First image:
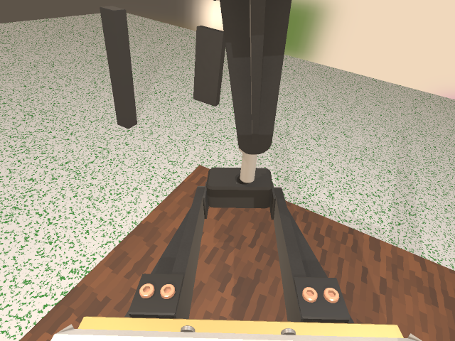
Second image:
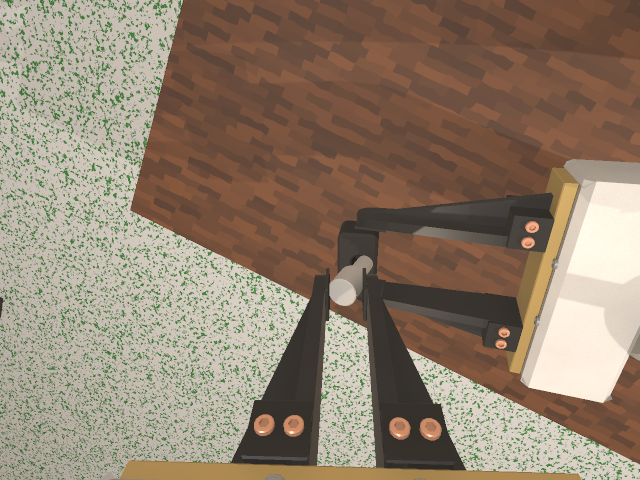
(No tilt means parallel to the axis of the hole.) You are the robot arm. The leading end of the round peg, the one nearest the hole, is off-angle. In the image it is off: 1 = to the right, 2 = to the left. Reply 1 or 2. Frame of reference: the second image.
1

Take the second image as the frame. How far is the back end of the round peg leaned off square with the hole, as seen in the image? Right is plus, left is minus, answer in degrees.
-14°

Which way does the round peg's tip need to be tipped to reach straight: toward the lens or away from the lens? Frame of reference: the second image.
Toward the lens, by 3°.

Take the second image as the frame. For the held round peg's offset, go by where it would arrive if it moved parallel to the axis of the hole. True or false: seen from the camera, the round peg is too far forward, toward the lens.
True

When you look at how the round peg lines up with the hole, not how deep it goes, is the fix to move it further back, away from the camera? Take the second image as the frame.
Yes

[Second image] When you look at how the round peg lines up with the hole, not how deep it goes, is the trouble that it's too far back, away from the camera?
No

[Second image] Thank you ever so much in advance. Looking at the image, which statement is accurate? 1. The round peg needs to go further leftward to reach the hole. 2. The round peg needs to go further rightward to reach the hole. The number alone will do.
1
